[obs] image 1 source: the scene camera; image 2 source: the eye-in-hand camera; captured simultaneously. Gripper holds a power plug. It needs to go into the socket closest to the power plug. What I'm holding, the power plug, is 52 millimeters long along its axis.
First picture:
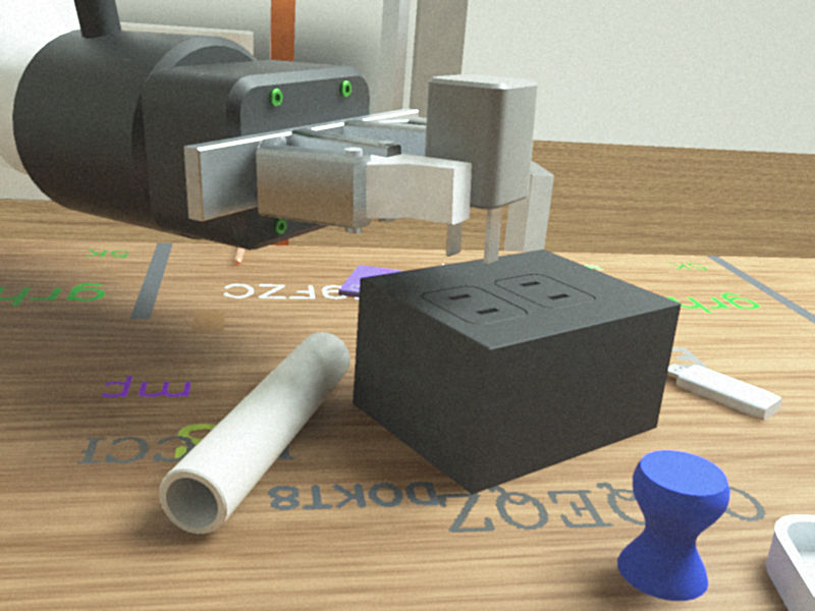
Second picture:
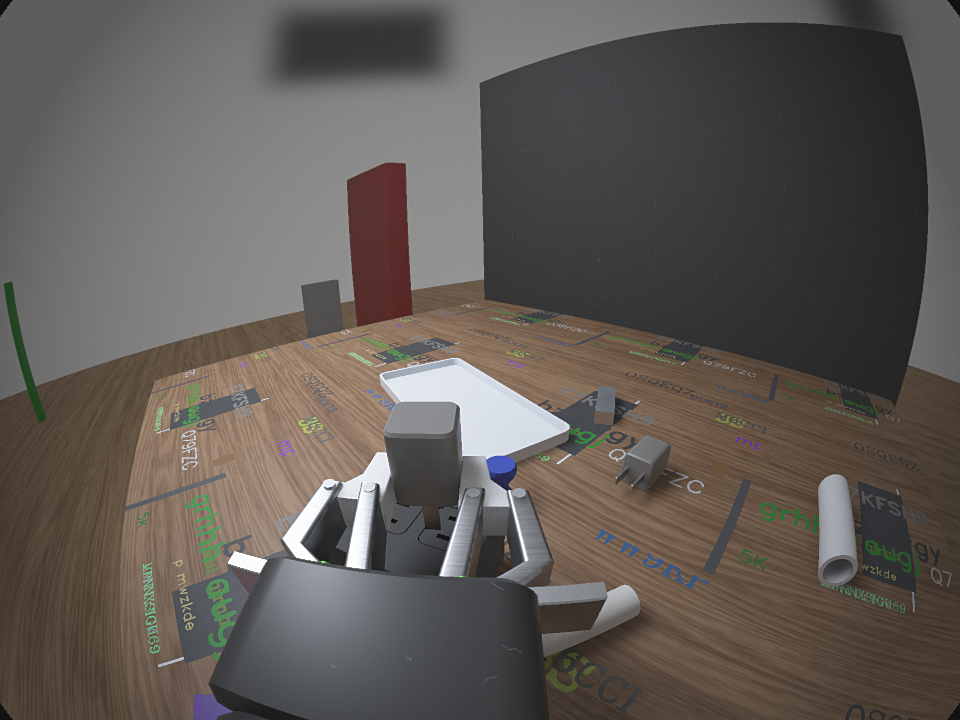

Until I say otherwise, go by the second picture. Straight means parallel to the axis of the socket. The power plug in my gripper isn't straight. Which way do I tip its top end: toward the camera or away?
Away from the camera.

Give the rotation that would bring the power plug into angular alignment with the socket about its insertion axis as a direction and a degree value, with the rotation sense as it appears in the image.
clockwise 20 deg

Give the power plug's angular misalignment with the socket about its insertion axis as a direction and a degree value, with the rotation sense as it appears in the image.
anticlockwise 20 deg

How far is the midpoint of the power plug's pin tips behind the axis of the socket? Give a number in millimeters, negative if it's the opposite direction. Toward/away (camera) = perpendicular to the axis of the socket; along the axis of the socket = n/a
-4.0

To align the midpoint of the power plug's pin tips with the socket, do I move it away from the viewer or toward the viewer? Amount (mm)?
Away, 4.0 mm

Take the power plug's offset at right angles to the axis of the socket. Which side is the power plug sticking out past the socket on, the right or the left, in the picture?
left

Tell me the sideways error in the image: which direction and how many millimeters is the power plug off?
Left, 6.1 mm

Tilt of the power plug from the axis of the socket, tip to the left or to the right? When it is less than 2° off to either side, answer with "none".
none

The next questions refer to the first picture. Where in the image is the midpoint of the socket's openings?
(473, 304)

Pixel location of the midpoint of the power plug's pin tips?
(471, 258)

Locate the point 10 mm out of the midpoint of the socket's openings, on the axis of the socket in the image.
(477, 271)

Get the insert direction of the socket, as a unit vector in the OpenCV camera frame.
[-0.08, 0.94, 0.34]

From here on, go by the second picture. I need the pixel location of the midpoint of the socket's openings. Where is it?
(450, 528)

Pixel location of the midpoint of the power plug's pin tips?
(435, 518)

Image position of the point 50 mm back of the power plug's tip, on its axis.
(422, 420)

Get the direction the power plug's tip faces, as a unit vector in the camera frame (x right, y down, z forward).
[0.02, 0.93, 0.38]

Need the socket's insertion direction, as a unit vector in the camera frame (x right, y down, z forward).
[0.02, 0.94, 0.34]

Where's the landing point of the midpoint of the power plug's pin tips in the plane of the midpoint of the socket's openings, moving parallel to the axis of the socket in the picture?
(437, 535)

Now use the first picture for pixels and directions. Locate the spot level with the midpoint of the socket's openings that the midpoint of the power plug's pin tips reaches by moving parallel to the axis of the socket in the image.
(467, 295)

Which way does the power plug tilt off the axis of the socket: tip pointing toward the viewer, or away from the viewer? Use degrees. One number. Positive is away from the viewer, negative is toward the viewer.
-1

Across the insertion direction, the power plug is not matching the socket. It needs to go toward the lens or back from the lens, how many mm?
Toward the lens, 7.0 mm.
